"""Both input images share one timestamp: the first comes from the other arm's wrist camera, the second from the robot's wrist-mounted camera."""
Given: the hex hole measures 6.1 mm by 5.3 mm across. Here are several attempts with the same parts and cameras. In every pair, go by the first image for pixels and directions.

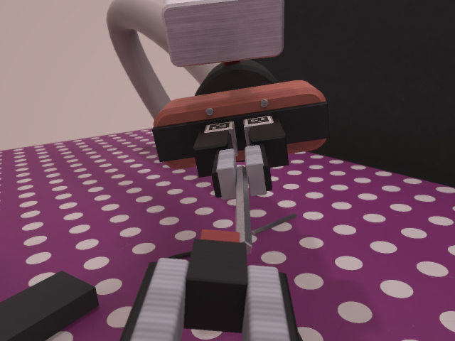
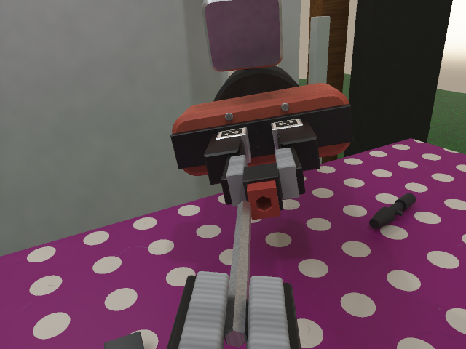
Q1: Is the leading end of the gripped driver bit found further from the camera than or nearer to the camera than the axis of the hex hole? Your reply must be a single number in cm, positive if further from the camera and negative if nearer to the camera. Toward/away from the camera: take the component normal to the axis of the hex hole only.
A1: 0.02
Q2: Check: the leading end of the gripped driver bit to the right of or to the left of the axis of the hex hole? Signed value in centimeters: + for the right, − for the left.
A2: 0.70
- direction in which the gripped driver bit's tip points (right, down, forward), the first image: [-0.03, 0.36, -0.93]

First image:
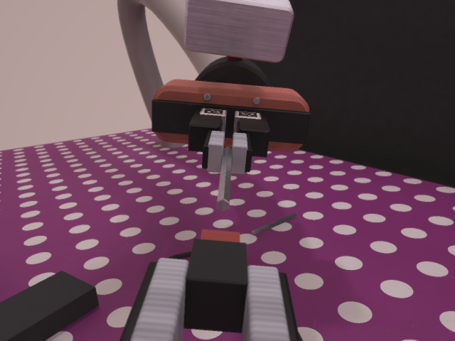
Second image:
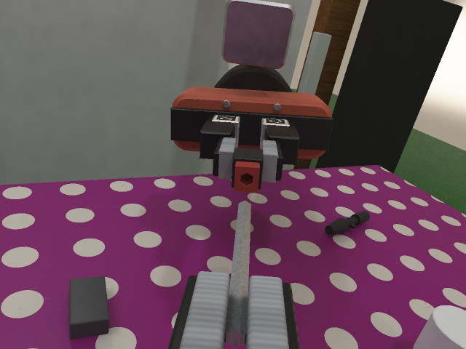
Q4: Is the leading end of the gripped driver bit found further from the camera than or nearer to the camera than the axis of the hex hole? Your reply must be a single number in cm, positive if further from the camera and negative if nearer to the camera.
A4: 0.00
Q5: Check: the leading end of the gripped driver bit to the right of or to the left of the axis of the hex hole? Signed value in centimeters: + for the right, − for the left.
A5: 0.00
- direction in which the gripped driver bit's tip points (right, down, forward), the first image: [-0.03, 0.36, -0.93]

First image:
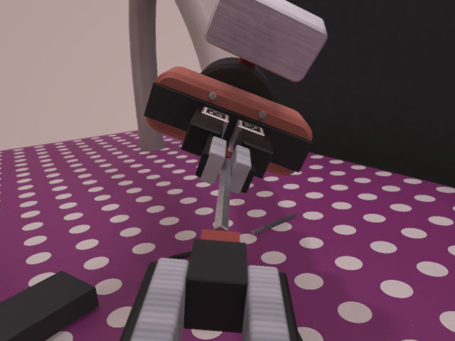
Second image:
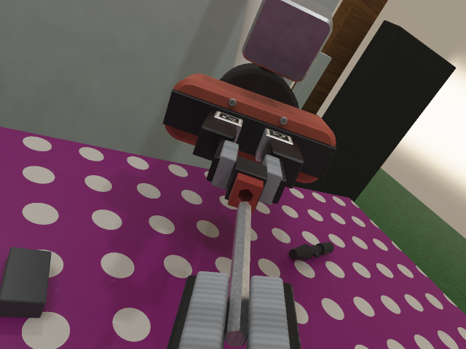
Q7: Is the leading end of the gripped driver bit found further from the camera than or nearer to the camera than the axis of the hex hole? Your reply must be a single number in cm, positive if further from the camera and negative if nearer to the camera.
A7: 0.03
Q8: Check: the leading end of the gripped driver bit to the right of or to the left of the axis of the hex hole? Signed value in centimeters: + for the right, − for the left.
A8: 0.00
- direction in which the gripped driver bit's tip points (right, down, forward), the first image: [-0.02, 0.36, -0.93]

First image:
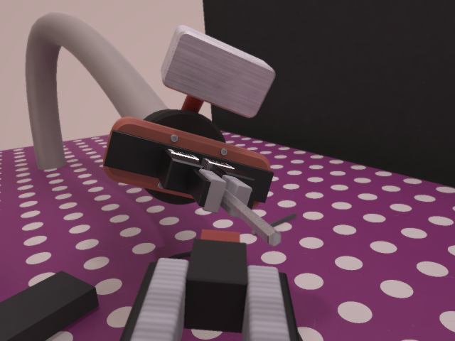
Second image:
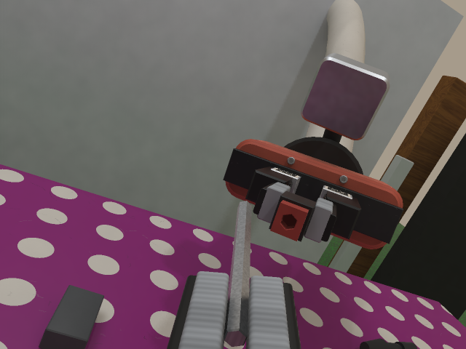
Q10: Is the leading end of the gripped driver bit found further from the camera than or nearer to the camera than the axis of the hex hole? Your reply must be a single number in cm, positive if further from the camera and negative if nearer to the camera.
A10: 0.16
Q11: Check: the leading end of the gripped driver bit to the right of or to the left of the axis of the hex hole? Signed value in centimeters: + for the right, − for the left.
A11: 1.64
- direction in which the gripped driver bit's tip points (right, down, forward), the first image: [0.27, 0.17, -0.95]
